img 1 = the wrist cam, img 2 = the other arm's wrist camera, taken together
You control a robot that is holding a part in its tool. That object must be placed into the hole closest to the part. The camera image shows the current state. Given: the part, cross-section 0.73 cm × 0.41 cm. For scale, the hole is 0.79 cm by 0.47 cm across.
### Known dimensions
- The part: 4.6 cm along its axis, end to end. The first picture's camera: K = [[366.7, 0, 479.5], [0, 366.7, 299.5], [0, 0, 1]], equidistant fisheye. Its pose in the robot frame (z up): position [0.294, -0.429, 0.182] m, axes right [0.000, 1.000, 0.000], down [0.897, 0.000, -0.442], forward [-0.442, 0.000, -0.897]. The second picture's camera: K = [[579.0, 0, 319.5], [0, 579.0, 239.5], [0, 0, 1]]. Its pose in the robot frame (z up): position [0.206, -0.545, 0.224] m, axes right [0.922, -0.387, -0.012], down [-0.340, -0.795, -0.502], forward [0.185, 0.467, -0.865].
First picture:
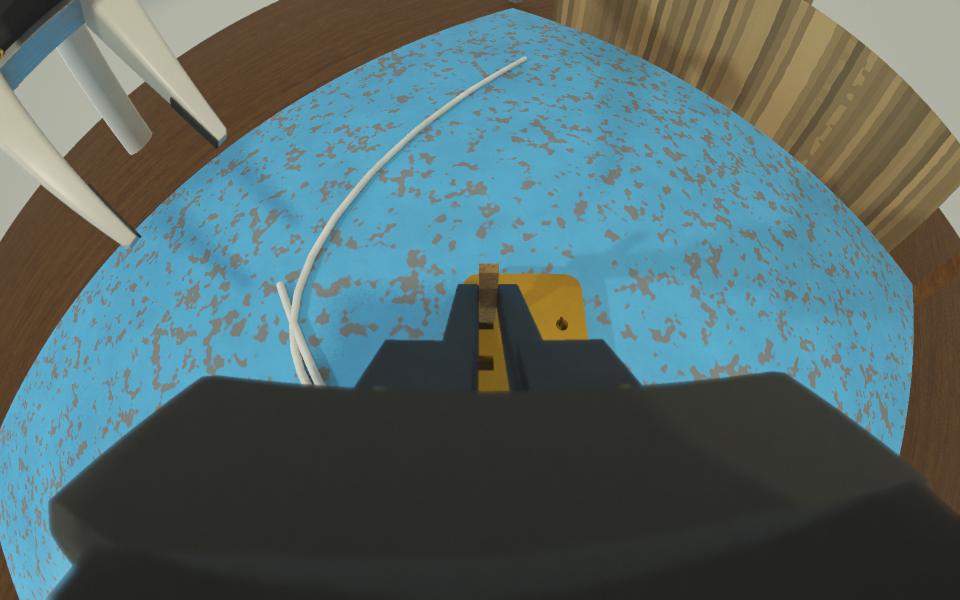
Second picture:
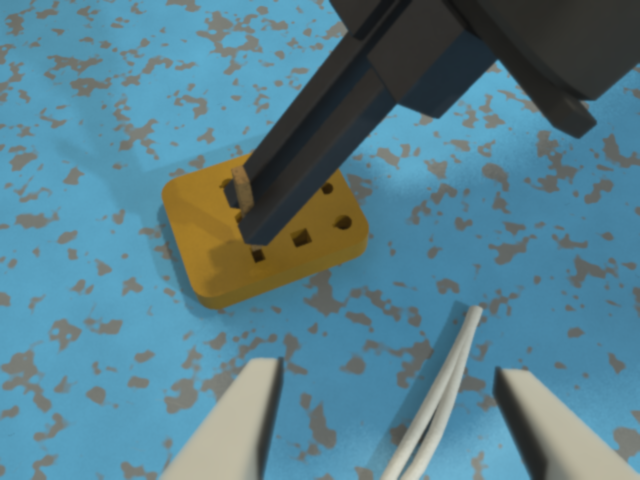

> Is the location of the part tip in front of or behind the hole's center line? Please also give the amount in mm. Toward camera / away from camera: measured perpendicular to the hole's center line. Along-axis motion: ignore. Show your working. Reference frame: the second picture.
The second picture: bottom at [254, 242], hole at [257, 253]
The first picture: bottom at [487, 318], hole at [485, 325]
Let g be the gap along the axis, d the offset away from the second picture's camera, and s the offset to the right in the second picture
s ≈ -0.1 mm
In the second picture it looks 4.6 mm out along the axis: 0.49 g + 0.87 d = 4.6
In the first picture it looks 0.6 mm across the axis (right is positive): 0.99 d - 0.11 s = 0.6
Solving: g = 8.3 mm, d = 0.6 mm
Answer: 0.6 mm behind
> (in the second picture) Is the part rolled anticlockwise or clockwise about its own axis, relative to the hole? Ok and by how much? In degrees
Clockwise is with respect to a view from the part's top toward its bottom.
0°
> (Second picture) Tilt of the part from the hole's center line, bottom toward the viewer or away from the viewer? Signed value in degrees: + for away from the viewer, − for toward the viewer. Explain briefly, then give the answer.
Bottom at [254, 242]
30 mm back along its center line: [245, 201]
If it were straight, that would be at [245, 201]
The difference has a component of 0.3 px toward the viewer
At about 2.29 px/mm, that's 0.3 / 2.29 = 0.1 mm
Its top leans asin(0.1 / 30) = 0° that way
Answer: 0
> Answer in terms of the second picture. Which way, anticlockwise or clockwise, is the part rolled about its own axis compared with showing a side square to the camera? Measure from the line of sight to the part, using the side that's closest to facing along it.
Anticlockwise
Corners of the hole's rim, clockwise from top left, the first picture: [477, 320], [493, 320], [493, 329], [477, 329]
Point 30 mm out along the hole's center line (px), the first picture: [486, 298]
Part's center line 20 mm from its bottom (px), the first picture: [487, 299]
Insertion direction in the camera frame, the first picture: [0.00, 0.44, 0.90]
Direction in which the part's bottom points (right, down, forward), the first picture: [0.01, 0.44, 0.90]
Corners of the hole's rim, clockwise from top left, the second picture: [248, 247], [259, 244], [265, 259], [255, 263]
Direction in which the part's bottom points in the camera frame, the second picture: [0.01, 0.50, 0.87]
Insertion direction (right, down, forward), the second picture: [0.01, 0.50, 0.86]
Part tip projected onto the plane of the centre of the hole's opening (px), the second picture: [256, 252]
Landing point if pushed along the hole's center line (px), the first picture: [486, 325]
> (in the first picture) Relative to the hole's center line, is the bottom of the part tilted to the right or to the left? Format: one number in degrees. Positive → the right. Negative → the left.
0
